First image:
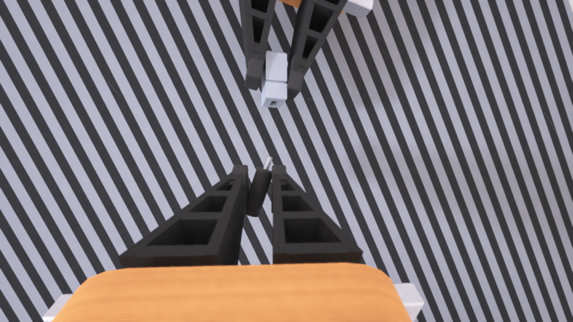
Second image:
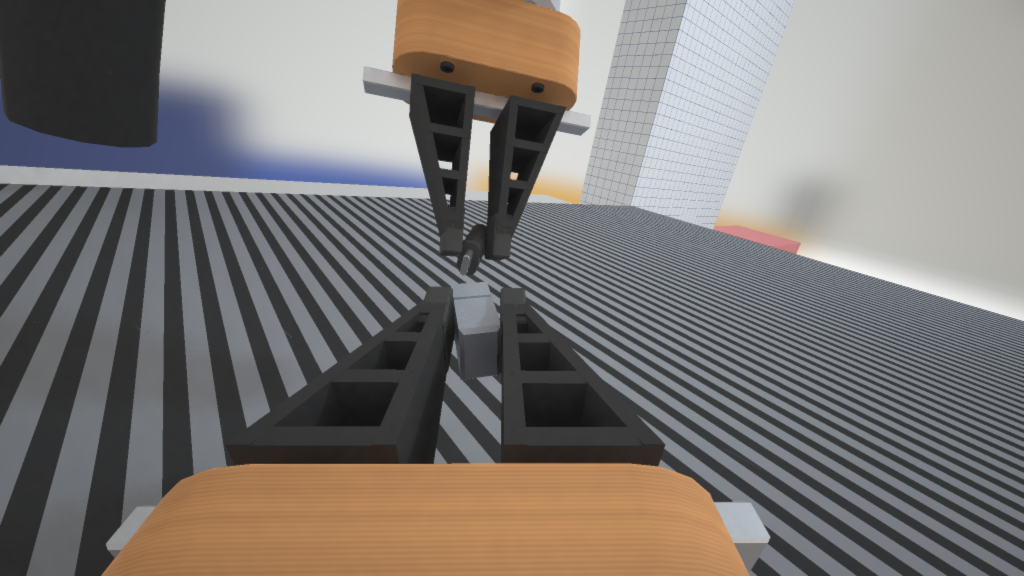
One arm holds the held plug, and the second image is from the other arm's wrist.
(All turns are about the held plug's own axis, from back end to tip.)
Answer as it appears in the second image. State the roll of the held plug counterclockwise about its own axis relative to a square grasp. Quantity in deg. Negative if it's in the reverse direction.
-4

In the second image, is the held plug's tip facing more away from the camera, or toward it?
toward

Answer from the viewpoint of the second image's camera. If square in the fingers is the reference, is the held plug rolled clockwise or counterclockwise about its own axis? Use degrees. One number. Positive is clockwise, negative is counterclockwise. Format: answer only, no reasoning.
4
